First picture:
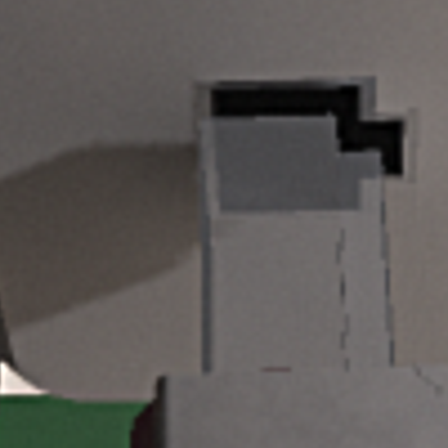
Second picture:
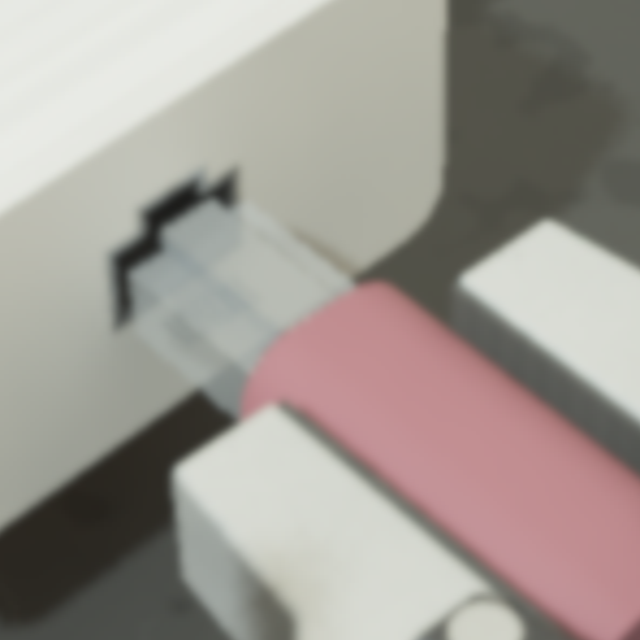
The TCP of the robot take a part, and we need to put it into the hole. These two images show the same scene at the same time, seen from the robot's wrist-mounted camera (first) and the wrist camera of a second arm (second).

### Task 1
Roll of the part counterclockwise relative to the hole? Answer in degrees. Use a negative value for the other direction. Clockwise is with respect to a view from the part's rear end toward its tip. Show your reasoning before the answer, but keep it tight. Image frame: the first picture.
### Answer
Across its tip, its midline runs from (183, 181) to (358, 175)
Matched to the hole, that would run from (183, 180) to (358, 176)
So it's rolled about 0°
So: 0
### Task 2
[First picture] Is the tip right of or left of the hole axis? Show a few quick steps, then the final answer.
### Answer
Tip at (271, 178), hole at (287, 151)
Gap along the axis ≈ 1.6 mm
Pushed straight in, it lands at (270, 152)
Its miss has a component of 17.0 px left
Scale that way ≈ 19.76 px/mm
Offset = 17.0 / 19.76 = 0.9 mm
So: left
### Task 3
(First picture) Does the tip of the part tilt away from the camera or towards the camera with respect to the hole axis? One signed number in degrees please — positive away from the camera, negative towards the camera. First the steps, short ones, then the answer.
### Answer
If it were straight, the part would be seen about 60° from end-on
It's seen about 57° from end-on
Its rear end leans 60 - 57 = 3° towards the camera, so its tip points away from the camera
So: 3
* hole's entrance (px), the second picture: (175, 248)
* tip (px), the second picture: (189, 265)
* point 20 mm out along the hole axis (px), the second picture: (357, 382)
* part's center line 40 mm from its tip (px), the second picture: (556, 565)
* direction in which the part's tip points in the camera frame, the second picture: [-0.63, -0.55, 0.55]
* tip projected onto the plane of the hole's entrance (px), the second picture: (176, 256)
